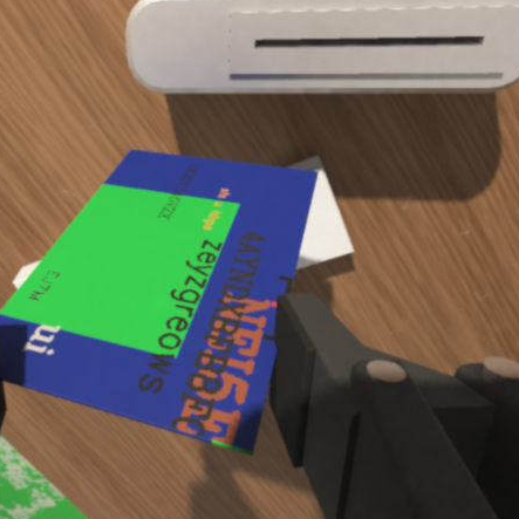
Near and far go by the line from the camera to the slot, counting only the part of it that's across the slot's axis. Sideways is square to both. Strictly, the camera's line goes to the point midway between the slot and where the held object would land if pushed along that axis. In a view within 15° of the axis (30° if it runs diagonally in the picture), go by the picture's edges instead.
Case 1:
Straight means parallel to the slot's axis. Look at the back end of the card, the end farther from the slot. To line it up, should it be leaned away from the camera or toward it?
Toward it
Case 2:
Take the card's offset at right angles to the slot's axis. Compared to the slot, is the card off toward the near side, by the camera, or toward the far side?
Toward the far side, 17.0 mm.
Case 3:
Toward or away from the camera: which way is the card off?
Away from the camera
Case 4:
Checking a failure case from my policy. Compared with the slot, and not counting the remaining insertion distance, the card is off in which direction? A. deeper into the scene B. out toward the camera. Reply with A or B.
A
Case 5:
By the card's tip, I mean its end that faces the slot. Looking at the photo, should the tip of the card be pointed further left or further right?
It should be pointed further left.
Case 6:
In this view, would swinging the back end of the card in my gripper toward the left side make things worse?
Yes
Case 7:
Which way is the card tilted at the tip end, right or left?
Right
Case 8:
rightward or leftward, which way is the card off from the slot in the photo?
leftward
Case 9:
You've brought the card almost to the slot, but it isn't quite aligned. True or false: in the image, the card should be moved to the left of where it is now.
False
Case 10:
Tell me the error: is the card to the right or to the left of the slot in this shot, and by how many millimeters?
To the left, 43.8 millimeters
